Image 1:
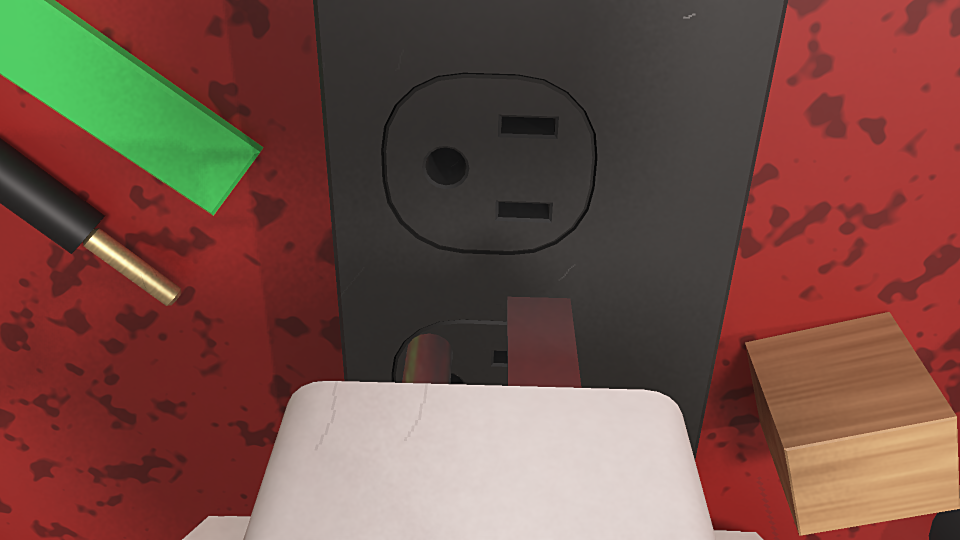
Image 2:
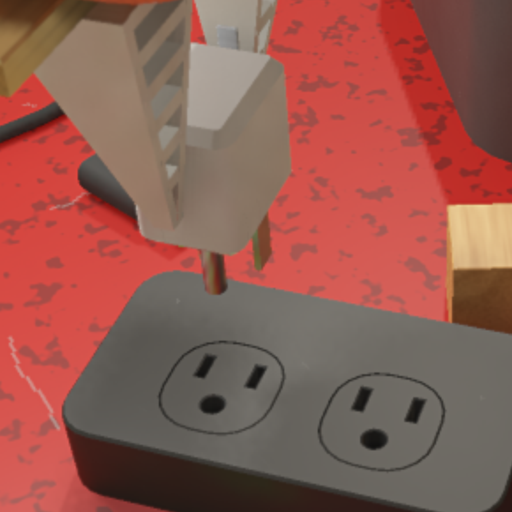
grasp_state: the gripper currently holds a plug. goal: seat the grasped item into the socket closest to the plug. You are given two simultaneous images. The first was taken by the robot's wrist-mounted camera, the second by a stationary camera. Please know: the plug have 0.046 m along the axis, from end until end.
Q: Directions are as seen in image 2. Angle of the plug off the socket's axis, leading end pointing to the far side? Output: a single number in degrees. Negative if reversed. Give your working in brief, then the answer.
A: If it were straight, the plug would be seen about 49° from end-on
It's seen about 51° from end-on
Its tail end leans 51 - 49 = 2° to the far side, so its leading end points to the near side
Answer: -2

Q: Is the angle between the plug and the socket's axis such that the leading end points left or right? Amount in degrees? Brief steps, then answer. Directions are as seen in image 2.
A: Leading end at (226, 272)
30 mm back along its center line: (212, 155)
If it were straight, that would be at (211, 157)
The difference has a component of 1.5 px right
At about 5.12 px/mm, that's 1.5 / 5.12 = 0.3 mm
Its tail end leans asin(0.3 / 30) = 1° that way, so its leading end points left
Answer: 1° left

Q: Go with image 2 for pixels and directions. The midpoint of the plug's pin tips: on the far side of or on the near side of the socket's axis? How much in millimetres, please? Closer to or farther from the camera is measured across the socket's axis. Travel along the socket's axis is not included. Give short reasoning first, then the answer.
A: Image 2: leading end at (226, 272), socket at (222, 386)
Image 1: leading end at (486, 350), socket at (488, 169)
Let g be the gap along the axis, d the offset away from image 2's camera, and s the offset to the right in image 2
s ≈ 4.6 mm
In image 2 it looks 23.9 mm out along the axis: 0.7 g + 0.71 d - 0.01 s = 23.9
In image 1 it looks 18.8 mm out along the axis: 0.42 g - 0.46 d + 0.78 s = 18.8
Solving: g = 35.2 mm, d = -1.0 mm
Answer: 1.0 mm to the near side

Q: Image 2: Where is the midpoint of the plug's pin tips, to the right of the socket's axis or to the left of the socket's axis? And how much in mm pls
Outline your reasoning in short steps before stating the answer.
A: Leading end at (226, 272), socket at (222, 386)
Gap along the axis ≈ 35.2 mm
Pushed straight in, it lands at (242, 386)
Its miss has a component of 20.0 px right
Scale that way ≈ 4.37 px/mm
Offset = 20.0 / 4.37 = 4.6 mm
Answer: 4.6 mm right
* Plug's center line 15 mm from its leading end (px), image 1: (483, 451)
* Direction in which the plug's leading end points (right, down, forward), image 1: [0.02, -0.52, 0.85]
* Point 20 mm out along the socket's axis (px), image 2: (212, 323)
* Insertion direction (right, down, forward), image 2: [0.00, 0.70, 0.71]
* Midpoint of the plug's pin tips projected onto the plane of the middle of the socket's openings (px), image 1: (495, 199)
